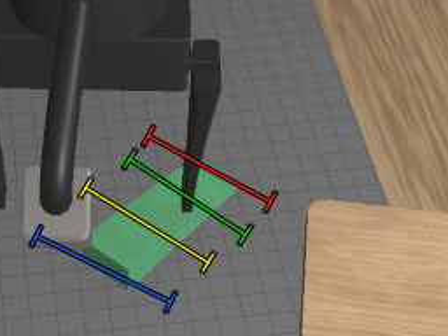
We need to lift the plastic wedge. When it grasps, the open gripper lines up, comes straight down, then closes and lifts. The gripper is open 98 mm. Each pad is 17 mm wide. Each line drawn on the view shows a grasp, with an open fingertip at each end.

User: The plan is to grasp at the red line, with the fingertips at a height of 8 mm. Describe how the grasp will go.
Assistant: The fingers miss it, and close on air.
